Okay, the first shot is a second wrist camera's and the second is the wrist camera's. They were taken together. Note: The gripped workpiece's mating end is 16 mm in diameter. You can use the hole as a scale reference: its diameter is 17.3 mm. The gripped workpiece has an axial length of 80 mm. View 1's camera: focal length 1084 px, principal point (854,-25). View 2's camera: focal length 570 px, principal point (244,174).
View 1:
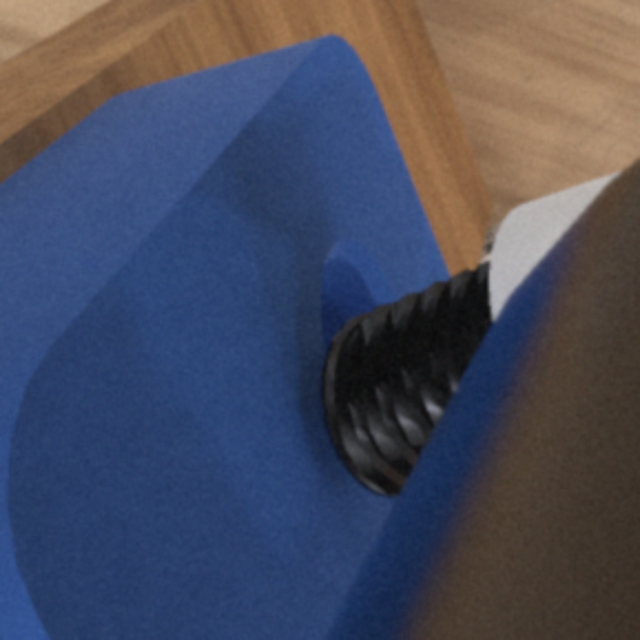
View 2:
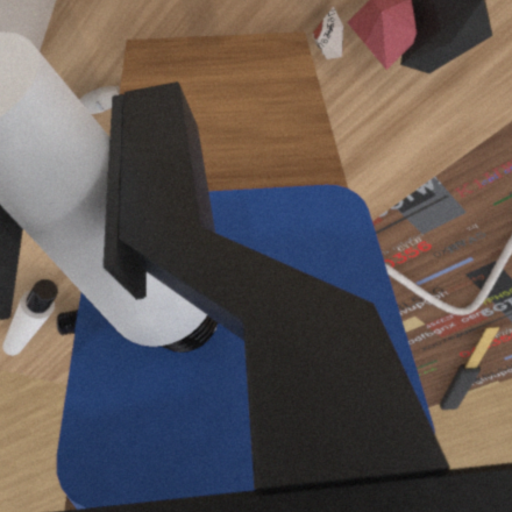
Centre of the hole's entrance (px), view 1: (369,342)
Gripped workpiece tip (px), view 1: (381,404)
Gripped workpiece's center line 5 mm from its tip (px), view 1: (432,383)
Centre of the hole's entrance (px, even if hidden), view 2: (188,281)
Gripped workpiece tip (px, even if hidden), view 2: (186,317)
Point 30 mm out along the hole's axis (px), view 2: (177,196)
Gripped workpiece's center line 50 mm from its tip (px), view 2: (94,212)
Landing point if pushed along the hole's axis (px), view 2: (187,326)
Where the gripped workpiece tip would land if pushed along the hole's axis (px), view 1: (335,419)
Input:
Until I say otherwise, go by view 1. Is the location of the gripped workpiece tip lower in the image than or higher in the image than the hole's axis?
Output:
Lower
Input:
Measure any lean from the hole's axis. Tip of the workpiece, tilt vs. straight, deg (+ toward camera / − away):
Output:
-16.0°
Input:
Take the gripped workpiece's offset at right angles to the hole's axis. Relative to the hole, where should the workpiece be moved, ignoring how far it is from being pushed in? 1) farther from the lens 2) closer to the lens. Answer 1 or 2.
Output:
1
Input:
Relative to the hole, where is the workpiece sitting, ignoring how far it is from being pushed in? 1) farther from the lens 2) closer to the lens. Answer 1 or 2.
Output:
2
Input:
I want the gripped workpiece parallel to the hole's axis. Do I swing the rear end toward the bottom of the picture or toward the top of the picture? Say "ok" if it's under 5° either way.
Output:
ok
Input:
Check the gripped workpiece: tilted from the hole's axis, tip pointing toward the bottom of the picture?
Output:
Yes
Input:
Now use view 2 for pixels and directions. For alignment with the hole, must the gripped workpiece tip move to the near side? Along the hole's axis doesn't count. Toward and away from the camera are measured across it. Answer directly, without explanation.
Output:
No
